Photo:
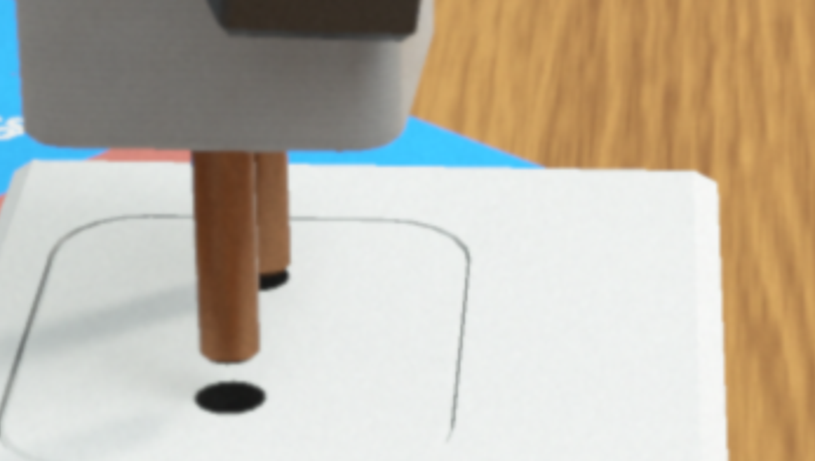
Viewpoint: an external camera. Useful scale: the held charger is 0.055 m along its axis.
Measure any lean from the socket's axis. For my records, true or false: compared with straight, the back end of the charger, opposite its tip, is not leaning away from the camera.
False
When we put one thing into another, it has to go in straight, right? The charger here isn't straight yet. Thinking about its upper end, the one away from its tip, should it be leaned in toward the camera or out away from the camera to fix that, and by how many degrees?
In toward the camera, 8 degrees.
